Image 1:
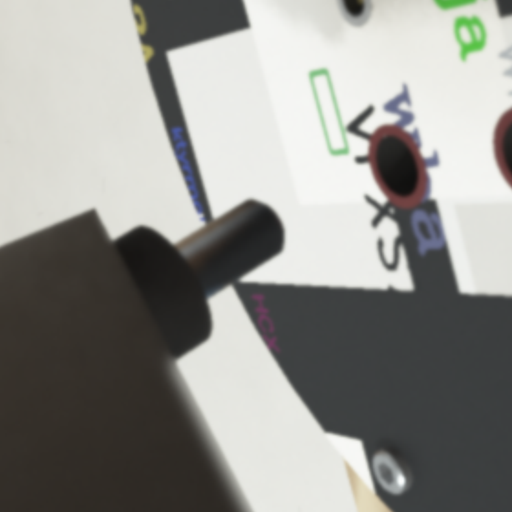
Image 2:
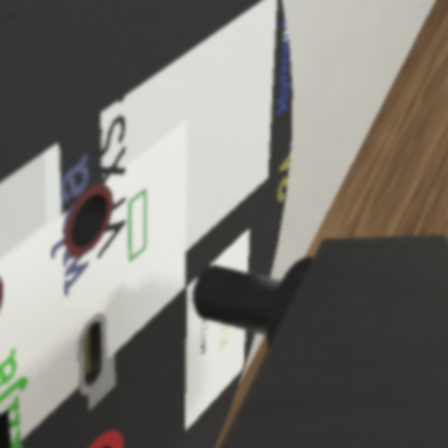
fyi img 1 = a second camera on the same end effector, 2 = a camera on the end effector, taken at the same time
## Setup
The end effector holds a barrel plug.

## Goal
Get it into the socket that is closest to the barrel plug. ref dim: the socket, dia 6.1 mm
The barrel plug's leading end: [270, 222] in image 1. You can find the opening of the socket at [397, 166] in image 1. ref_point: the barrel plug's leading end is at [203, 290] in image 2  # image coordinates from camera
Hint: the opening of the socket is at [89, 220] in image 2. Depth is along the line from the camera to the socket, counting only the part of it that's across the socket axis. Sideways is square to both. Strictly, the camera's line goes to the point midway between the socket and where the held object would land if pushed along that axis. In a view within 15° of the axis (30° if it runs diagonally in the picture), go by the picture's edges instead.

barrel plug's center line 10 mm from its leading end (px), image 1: [179, 278]
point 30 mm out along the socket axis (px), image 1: [120, 268]
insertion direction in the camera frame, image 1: [0.85, -0.31, 0.42]
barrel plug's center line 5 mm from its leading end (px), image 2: [245, 300]
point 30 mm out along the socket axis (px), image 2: [333, 323]
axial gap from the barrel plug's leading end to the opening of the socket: 16.7 mm
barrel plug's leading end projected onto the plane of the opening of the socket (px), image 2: [70, 233]
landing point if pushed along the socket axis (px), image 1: [418, 166]
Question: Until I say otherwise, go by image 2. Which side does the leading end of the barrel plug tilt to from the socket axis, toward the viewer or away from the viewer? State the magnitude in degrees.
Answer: away, 7°
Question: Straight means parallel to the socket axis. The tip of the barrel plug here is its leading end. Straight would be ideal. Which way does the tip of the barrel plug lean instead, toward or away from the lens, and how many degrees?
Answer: Away from the lens, 7°
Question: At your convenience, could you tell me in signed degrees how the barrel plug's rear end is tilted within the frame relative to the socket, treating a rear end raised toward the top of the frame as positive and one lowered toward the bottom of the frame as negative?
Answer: +8°
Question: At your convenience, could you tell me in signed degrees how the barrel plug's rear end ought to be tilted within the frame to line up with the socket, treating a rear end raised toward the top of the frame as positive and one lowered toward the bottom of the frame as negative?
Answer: -8°
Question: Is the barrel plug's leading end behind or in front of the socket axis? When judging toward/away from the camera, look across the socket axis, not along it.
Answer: in front
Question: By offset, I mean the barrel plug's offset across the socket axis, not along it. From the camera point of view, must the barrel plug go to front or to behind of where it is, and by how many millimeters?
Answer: To behind, 2.3 mm
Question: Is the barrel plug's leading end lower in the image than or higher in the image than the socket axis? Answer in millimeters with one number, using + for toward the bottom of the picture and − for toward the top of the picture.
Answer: 2.0
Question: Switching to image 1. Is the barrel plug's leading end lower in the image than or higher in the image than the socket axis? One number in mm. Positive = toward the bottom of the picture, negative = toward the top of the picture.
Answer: 0.8
